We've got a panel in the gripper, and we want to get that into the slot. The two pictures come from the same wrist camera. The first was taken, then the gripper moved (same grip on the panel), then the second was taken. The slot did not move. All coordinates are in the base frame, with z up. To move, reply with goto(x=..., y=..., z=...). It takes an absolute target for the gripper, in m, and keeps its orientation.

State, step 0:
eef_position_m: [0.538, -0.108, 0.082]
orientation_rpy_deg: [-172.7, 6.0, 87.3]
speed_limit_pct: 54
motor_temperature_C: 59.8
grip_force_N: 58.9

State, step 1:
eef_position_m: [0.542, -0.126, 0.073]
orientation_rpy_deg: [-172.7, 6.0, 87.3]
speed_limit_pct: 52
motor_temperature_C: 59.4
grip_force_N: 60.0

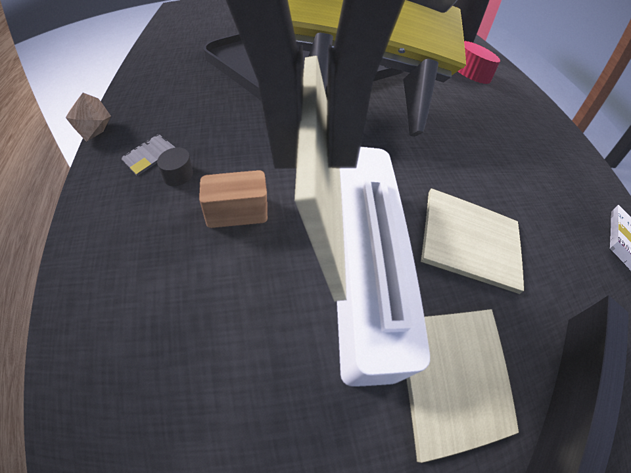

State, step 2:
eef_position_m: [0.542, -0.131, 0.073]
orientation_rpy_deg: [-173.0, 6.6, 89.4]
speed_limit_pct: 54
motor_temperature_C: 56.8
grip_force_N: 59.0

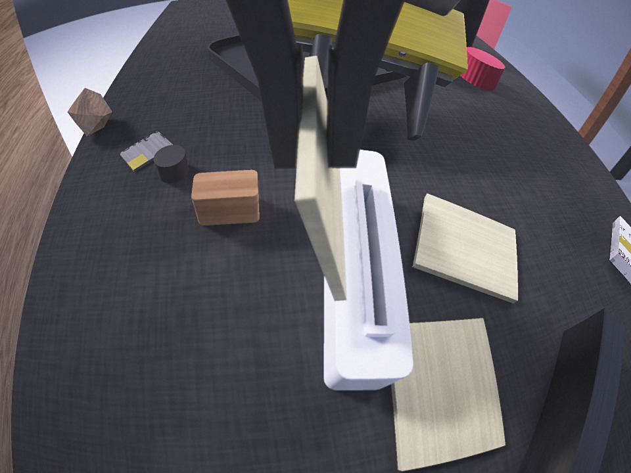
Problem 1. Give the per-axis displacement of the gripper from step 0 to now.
[0.004, -0.023, -0.009]

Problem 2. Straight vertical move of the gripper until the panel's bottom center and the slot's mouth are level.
goto(x=0.542, y=-0.131, z=0.068)
